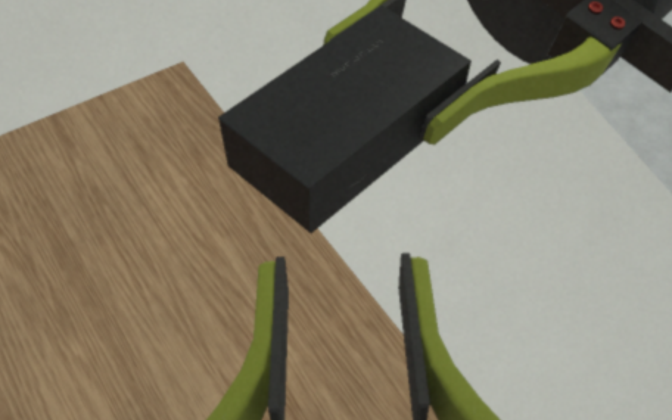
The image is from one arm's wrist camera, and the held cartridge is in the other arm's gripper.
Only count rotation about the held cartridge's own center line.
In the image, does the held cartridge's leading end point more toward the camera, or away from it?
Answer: Toward
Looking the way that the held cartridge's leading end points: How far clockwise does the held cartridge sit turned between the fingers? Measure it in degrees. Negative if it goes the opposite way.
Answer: 7
